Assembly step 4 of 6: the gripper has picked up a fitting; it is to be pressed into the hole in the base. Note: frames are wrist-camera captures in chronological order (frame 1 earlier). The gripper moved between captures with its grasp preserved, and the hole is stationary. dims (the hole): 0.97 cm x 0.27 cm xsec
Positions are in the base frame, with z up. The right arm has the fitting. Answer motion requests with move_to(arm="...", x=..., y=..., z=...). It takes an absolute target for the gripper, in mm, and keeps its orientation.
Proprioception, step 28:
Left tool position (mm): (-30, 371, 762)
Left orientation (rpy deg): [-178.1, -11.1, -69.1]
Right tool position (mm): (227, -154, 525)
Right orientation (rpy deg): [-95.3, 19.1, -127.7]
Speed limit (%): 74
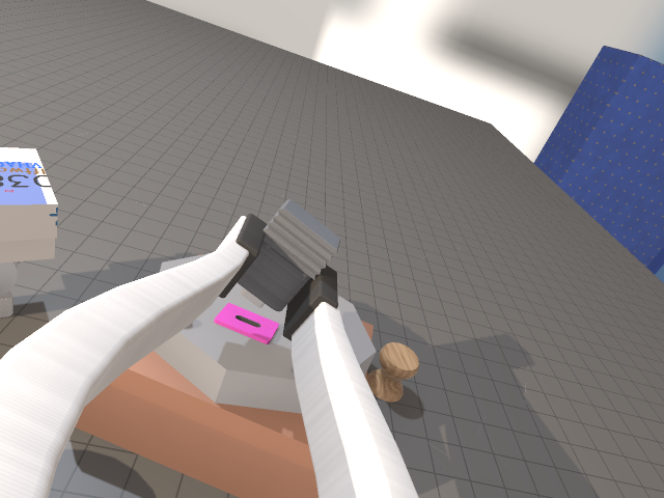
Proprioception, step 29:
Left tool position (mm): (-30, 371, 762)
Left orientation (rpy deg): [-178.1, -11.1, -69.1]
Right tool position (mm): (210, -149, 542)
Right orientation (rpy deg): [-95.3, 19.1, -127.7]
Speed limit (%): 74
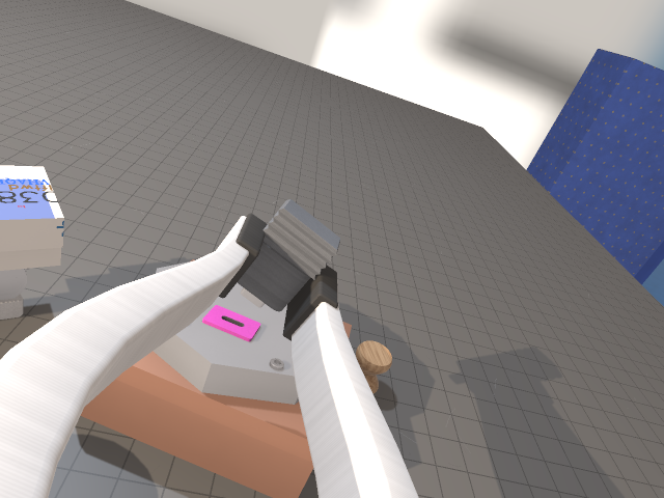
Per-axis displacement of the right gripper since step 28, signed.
(-17, 5, 17)
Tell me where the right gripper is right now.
(210, -149, 542)
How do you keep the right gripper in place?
move_to(arm="right", x=210, y=-149, z=542)
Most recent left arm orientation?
[-178.1, -11.1, -69.1]
